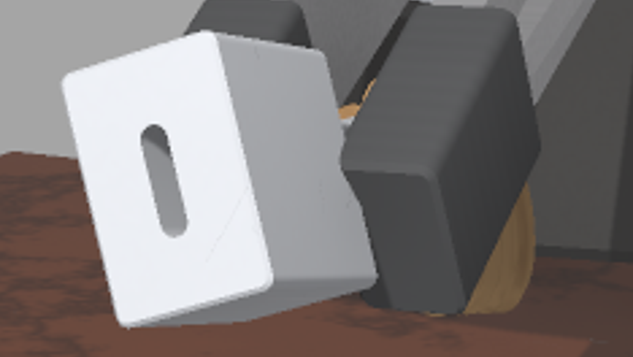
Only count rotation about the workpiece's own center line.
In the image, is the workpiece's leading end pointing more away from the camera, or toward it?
toward

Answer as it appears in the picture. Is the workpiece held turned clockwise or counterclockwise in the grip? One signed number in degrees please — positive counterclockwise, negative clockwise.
18
